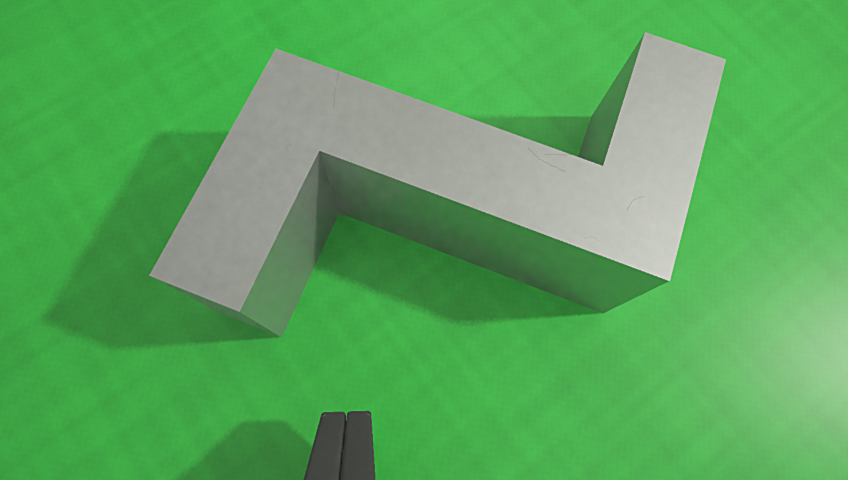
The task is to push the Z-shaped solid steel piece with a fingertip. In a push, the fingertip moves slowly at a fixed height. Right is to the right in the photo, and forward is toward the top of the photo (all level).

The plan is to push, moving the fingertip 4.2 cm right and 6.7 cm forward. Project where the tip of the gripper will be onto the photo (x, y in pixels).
[553, 129]

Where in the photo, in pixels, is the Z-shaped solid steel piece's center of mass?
[454, 192]

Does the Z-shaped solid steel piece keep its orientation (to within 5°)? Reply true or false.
false
